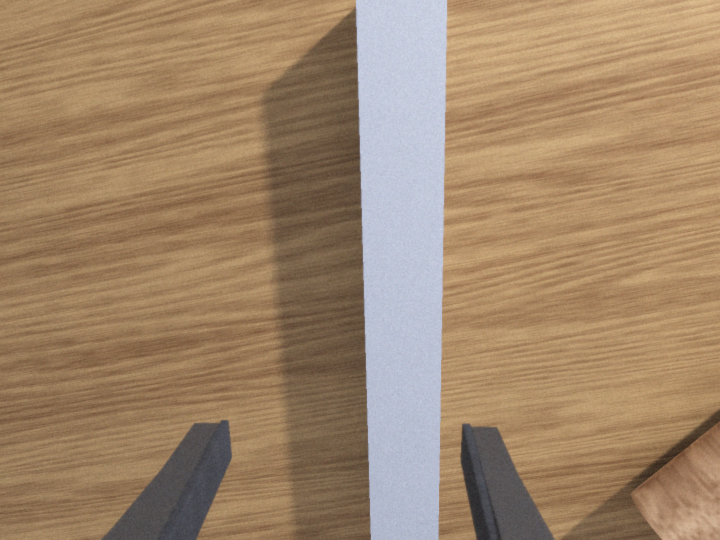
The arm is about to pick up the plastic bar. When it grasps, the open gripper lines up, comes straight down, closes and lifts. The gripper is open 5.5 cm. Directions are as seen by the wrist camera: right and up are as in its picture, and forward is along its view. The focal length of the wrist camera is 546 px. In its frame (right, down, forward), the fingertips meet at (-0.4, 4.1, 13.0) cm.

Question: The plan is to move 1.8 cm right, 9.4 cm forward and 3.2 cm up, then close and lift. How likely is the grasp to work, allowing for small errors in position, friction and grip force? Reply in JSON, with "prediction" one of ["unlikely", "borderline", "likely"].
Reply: {"prediction": "likely"}

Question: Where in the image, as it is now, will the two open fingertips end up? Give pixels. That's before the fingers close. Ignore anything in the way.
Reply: (328, 290) and (462, 290)

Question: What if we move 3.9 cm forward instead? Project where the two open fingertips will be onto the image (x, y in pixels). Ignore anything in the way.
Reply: (260, 400) and (437, 402)

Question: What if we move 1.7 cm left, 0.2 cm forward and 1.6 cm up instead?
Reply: (162, 372) and (387, 374)

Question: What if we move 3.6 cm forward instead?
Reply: (258, 401) and (438, 404)

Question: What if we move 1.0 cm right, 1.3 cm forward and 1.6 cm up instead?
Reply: (281, 364) and (491, 366)
